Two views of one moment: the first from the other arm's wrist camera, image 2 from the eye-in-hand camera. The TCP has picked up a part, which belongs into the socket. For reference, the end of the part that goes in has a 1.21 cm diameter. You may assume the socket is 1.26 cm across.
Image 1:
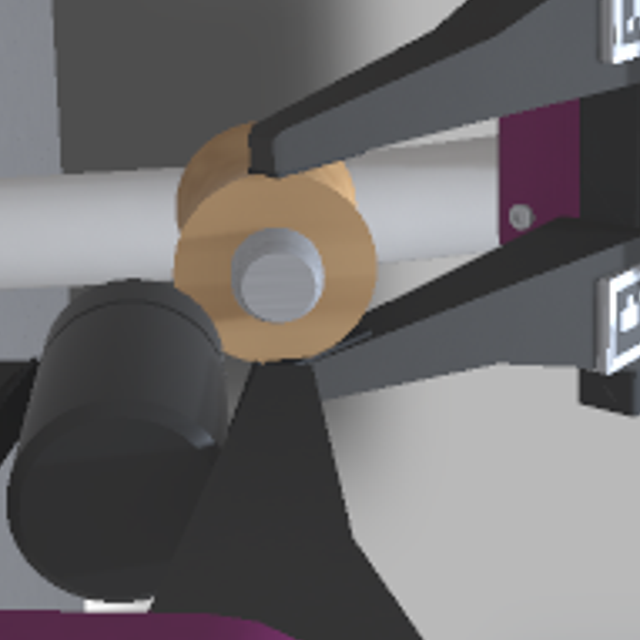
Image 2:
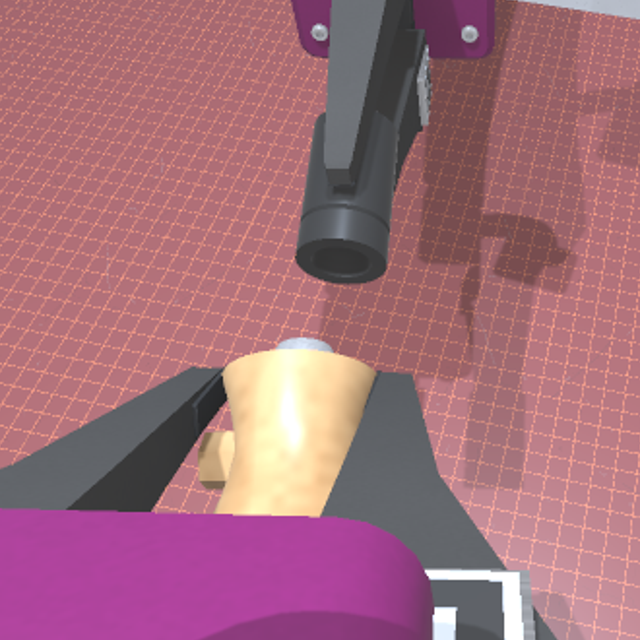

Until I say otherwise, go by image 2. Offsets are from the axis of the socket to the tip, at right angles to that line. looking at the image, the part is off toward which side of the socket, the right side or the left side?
the left side
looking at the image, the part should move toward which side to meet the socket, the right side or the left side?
the right side
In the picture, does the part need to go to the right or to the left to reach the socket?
It needs to go to the right.
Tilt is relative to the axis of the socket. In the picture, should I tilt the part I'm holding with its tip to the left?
No
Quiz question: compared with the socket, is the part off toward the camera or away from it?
Toward it
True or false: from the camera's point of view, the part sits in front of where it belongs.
True
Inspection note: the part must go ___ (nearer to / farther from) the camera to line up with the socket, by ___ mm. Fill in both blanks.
Farther from, 16.7 mm
